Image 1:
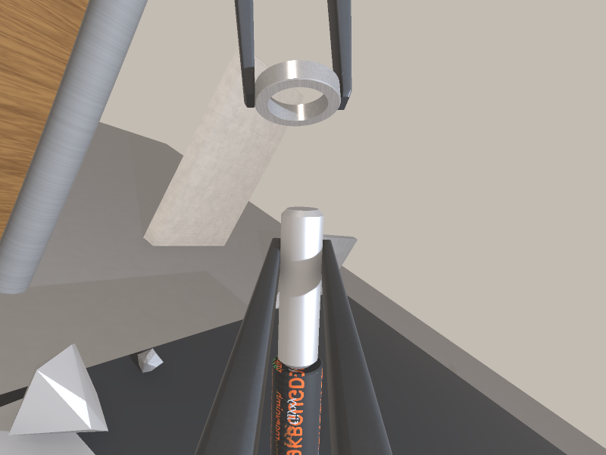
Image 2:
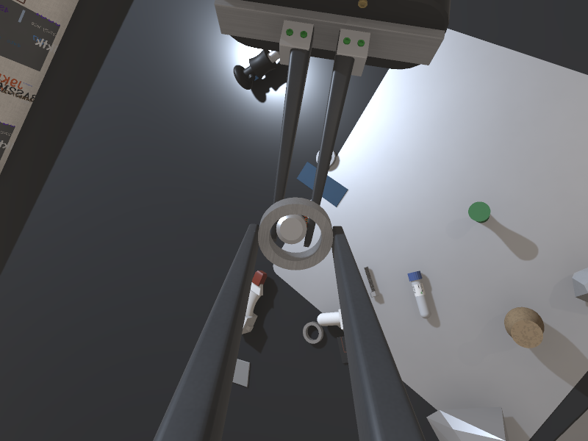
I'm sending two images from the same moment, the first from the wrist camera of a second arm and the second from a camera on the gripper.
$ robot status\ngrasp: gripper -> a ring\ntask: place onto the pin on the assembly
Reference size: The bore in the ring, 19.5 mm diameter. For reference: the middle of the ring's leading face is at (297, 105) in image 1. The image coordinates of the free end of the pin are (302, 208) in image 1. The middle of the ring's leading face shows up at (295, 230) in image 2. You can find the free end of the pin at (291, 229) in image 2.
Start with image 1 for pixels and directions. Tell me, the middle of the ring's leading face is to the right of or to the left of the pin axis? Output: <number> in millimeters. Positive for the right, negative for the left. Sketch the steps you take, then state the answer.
Leading end at (297, 105), pin at (302, 208)
Gap along the axis ≈ 33.6 mm
Pushed straight on, it lands at (294, 208)
Its miss has a component of 7.9 px to the left
Scale that way ≈ 2.96 px/mm
Offset = 7.9 / 2.96 = 2.7 mm
=> -2.7

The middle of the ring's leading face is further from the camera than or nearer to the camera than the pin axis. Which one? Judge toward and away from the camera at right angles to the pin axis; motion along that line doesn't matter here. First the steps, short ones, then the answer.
Leading end at (297, 105), pin at (302, 208)
Gap along the axis ≈ 33.6 mm
Pushed straight on, it lands at (294, 208)
Its miss has a component of 0.5 px nearer to the camera
Scale that way ≈ 0.36 px/mm
Offset = 0.5 / 0.36 = 1.4 mm
=> nearer

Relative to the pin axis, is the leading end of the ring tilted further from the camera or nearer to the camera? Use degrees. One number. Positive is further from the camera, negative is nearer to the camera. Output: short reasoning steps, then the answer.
If it were straight, the ring would be seen about 97° from end-on
It's seen about 122° from end-on
Its back end leans 122 - 97 = 25° further from the camera, so its leading end points nearer to the camera
=> -25

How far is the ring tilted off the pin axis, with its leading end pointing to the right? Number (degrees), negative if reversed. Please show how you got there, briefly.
Leading end at (297, 105)
10 mm back along its center line: (296, 78)
If it were straight, that would be at (298, 72)
The difference has a component of 2.4 px to the left
At about 3.1 px/mm, that's 2.4 / 3.1 = 0.8 mm
Its back end leans asin(0.8 / 10) = 5° that way, so its leading end points to the right
=> 5
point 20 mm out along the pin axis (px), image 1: (304, 148)
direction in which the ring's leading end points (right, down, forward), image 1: [0.05, 0.97, -0.25]
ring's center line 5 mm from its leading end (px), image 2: (295, 236)
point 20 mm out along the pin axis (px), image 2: (289, 231)
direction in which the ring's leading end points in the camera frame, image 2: [0.02, -0.44, 0.90]
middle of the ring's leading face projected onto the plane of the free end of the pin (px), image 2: (297, 227)

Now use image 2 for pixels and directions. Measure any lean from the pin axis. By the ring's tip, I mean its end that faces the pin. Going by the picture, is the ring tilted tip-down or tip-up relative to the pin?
tip-up

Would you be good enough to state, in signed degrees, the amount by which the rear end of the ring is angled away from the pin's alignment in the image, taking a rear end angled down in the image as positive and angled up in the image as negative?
+25°
